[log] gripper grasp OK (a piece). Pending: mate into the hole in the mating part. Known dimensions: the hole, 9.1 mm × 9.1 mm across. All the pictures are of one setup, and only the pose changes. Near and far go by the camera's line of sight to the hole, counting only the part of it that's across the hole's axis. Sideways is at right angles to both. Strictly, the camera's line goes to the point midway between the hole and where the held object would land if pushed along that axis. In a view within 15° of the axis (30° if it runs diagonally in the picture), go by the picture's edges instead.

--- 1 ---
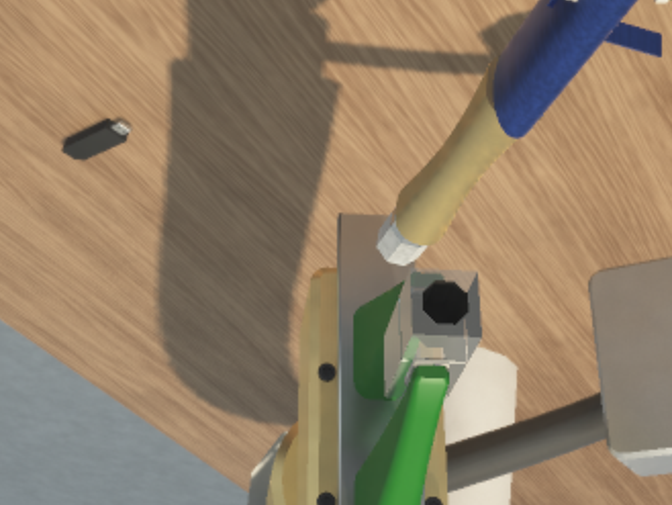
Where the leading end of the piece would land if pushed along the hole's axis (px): (379, 298)

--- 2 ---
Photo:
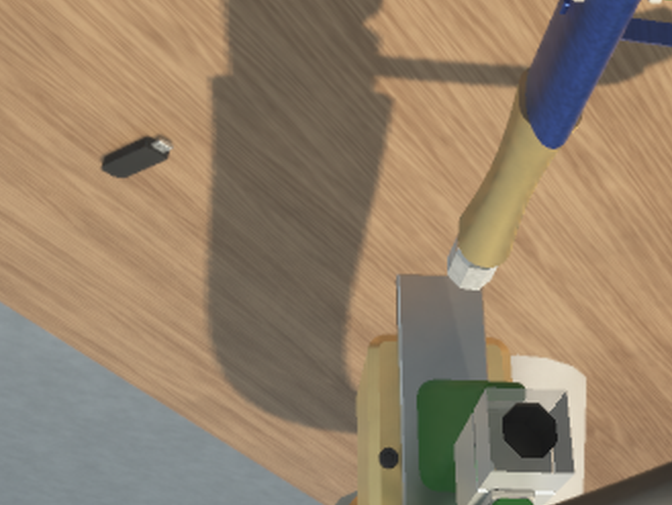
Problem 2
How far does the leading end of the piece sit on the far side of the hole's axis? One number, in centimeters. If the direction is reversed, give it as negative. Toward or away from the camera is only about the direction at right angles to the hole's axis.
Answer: 1.96
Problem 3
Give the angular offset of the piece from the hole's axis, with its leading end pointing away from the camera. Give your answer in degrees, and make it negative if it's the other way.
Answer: -5
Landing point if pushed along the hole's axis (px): (468, 271)
